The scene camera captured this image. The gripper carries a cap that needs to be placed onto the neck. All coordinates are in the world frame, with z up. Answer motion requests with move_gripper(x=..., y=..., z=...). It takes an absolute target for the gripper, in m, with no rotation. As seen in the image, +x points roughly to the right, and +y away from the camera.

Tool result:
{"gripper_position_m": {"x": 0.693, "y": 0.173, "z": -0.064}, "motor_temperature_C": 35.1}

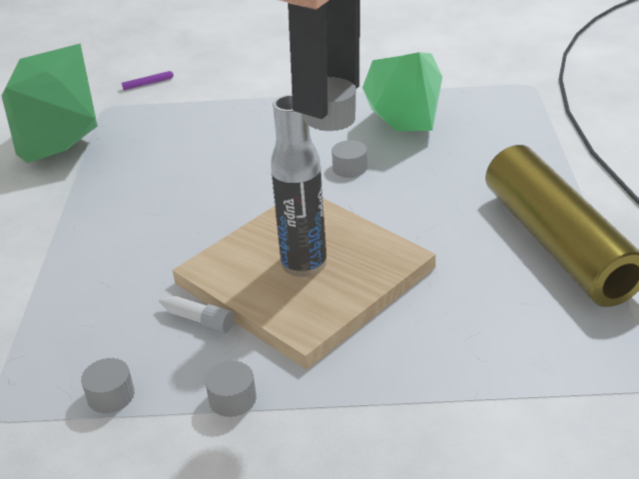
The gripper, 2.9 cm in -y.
move_gripper(x=0.693, y=0.144, z=-0.064)
